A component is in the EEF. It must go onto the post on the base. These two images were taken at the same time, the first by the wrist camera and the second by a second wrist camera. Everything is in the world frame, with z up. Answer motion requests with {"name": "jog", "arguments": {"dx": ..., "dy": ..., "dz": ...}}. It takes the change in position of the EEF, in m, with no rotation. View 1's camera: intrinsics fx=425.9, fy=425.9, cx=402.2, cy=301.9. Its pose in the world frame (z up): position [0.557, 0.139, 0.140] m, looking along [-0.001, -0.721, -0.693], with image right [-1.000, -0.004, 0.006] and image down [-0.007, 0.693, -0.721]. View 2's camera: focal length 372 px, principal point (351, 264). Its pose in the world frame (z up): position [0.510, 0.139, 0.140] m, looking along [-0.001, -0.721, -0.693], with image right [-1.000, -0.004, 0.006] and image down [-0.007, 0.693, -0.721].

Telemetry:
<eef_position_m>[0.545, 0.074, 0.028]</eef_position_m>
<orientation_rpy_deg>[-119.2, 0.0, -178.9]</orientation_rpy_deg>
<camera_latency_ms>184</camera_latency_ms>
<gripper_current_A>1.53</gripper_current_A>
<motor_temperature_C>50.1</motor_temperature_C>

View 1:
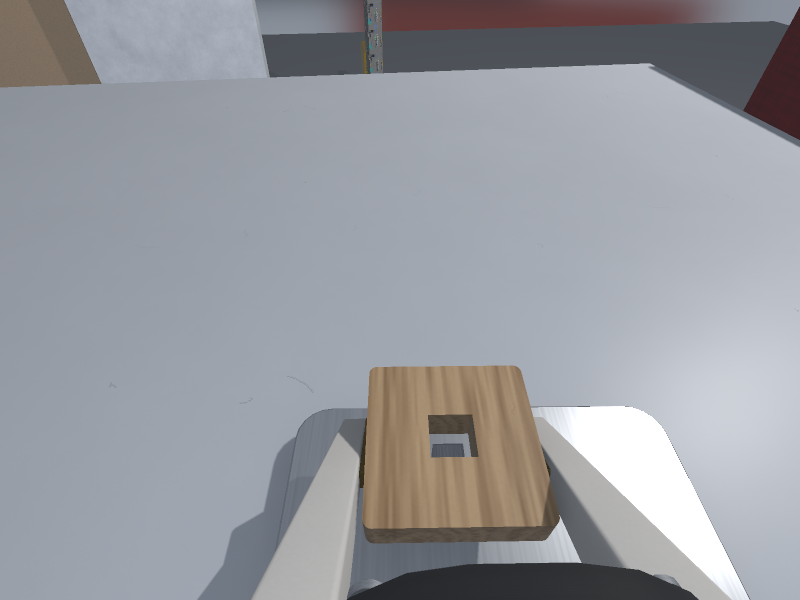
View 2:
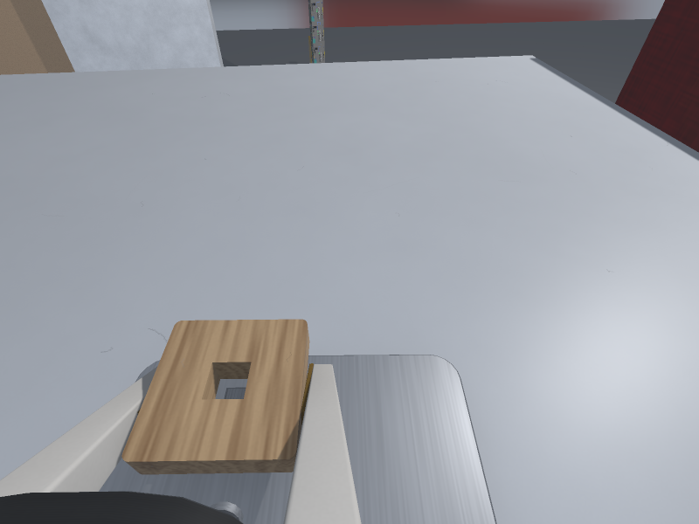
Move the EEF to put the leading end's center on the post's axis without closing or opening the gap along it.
{"name": "jog", "arguments": {"dx": 0.000, "dy": 0.000, "dz": 0.000}}
